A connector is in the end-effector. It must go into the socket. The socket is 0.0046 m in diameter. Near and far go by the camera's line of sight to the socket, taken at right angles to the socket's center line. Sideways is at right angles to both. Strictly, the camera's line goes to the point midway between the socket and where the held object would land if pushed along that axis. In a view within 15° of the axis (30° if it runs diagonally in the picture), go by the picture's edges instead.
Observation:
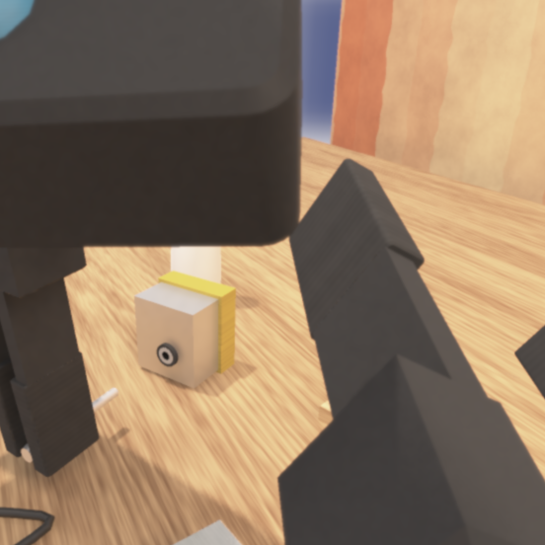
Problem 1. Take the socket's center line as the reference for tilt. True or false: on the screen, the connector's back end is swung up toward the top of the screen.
False
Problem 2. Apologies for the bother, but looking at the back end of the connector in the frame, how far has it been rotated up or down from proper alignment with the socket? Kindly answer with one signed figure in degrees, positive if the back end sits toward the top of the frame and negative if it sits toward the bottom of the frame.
-2°
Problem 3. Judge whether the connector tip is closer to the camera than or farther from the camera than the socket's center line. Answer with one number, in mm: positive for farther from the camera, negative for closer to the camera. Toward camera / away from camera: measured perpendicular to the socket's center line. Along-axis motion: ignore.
-3.7
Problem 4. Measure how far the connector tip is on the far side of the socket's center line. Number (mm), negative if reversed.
-3.7
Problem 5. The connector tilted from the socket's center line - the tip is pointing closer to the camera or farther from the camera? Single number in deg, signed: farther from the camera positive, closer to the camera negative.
+1
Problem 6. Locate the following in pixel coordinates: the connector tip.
(116, 391)
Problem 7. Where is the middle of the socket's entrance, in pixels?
(165, 355)
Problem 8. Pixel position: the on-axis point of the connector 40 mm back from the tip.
(42, 443)
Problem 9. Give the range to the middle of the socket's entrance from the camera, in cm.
27.2 cm
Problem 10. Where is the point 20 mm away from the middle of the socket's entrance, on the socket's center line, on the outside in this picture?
(137, 374)
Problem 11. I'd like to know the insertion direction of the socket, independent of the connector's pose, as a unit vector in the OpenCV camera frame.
[0.58, -0.34, 0.74]
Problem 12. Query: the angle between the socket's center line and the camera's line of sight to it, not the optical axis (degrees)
50°
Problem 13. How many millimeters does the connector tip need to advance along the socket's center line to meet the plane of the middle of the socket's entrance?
36.9 mm
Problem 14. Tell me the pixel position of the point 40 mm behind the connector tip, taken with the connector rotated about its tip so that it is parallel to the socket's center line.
(40, 442)
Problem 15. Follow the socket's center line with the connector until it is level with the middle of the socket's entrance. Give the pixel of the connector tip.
(171, 354)
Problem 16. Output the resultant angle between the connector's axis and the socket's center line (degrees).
2°
